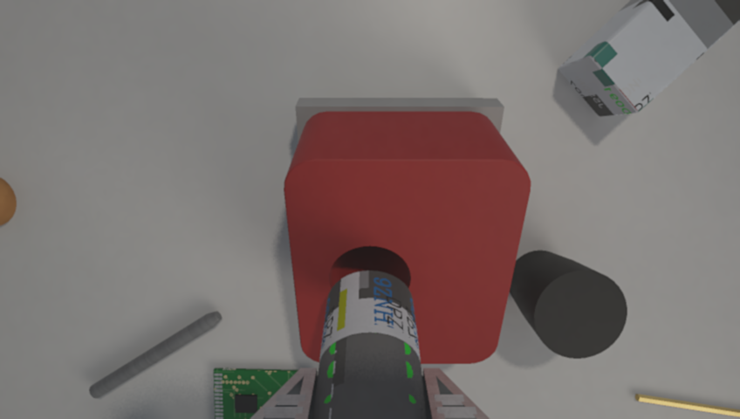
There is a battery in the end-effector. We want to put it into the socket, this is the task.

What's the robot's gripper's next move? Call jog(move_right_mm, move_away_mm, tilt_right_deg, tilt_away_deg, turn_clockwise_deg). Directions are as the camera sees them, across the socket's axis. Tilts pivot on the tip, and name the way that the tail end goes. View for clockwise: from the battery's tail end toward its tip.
jog(0.0, 0.2, 0, 0, 0)
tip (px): (370, 303)
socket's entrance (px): (369, 279)
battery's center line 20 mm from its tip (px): (370, 356)
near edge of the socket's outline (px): (369, 245)
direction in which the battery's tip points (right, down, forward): [0.00, -0.51, 0.86]
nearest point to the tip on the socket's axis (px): (370, 304)
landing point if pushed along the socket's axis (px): (369, 279)
